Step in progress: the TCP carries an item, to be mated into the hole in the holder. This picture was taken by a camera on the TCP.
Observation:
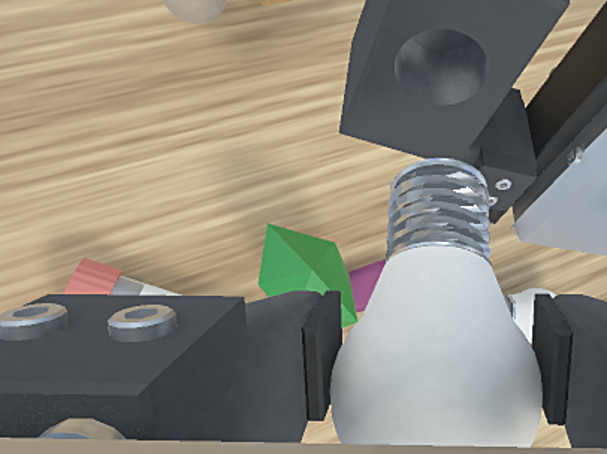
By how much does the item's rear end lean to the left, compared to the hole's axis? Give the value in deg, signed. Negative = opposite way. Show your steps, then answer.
Leading end at (439, 188)
30 mm back along its center line: (436, 353)
If it were straight, that would be at (436, 353)
The difference has a component of 0.5 px to the right
At about 6.97 px/mm, that's 0.5 / 6.97 = 0.1 mm
Its rear end leans asin(0.1 / 30) = 0° that way
Answer: 0
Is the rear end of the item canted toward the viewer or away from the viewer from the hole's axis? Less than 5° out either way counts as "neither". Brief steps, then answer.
If it were straight, the item would be seen about 52° from end-on
It's seen about 52° from end-on
Its rear end leans 52 - 52 = 0°
Answer: neither
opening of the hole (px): (441, 69)
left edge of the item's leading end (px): (394, 187)
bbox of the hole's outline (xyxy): [394, 29, 488, 105]
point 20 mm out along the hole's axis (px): (439, 147)
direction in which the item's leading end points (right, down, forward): [0.02, -0.87, 0.50]
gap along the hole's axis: 28.8 mm
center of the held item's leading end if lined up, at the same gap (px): (439, 186)
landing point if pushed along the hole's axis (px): (441, 72)
